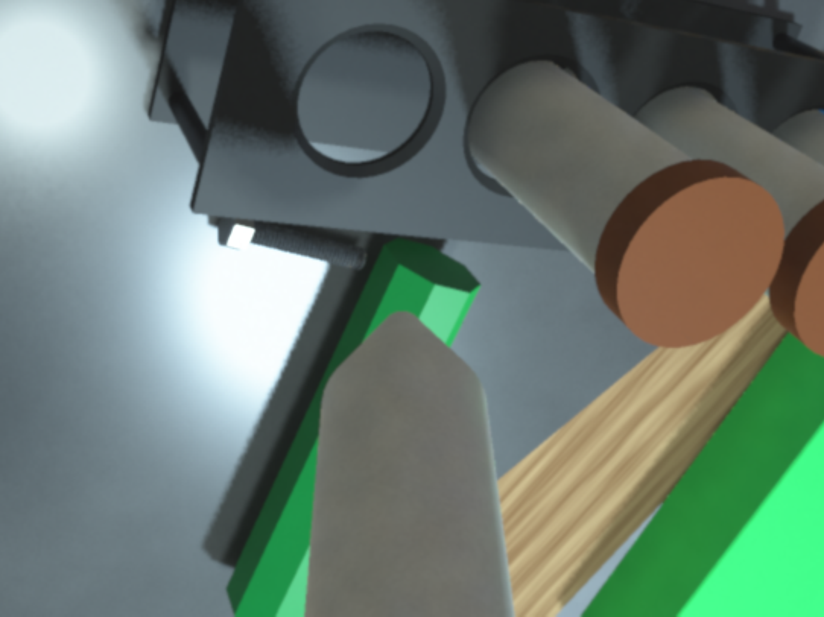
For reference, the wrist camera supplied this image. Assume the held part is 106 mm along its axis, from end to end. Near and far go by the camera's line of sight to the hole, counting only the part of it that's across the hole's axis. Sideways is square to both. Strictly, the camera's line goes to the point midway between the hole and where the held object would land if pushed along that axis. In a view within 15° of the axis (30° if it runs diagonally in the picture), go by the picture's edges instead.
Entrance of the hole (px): x=370, y=103
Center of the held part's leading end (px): x=402, y=326
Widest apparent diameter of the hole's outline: 145 px
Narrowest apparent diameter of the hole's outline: 125 px
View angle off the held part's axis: 33°
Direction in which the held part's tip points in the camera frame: [0.02, -0.42, 0.91]
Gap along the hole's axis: 34.2 mm
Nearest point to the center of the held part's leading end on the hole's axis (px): x=439, y=176
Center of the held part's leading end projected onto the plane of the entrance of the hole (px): x=340, y=237

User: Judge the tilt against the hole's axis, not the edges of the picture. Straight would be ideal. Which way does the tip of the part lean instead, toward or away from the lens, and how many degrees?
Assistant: Away from the lens, 12°

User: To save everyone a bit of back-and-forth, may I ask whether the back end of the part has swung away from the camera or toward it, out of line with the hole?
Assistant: Toward

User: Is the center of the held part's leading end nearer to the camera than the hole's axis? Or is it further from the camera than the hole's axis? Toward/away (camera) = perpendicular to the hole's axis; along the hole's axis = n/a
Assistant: Further

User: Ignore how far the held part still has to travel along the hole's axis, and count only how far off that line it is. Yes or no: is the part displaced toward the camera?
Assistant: No

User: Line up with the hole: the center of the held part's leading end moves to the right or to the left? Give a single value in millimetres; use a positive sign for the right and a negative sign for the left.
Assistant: 21.1

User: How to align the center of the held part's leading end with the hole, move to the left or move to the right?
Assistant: Right
